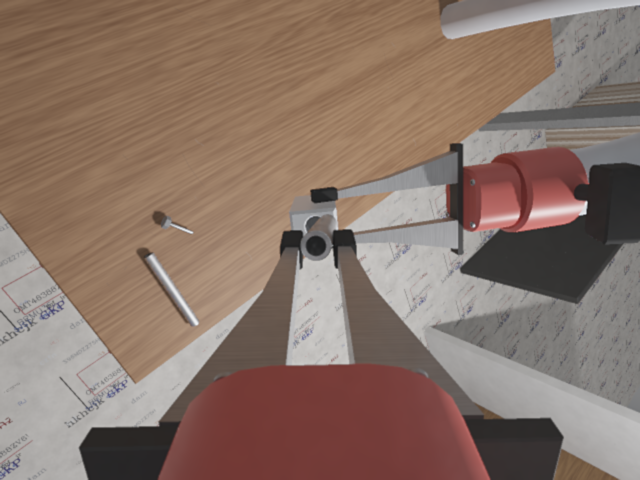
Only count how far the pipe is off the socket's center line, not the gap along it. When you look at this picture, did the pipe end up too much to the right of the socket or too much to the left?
right
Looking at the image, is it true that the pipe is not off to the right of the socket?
No
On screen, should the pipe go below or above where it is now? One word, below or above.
below
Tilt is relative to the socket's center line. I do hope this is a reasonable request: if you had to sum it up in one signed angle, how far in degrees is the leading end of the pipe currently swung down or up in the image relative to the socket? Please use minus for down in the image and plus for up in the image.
-9°
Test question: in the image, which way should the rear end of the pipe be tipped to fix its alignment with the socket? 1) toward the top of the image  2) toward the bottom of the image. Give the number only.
2
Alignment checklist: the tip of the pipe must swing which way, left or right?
left
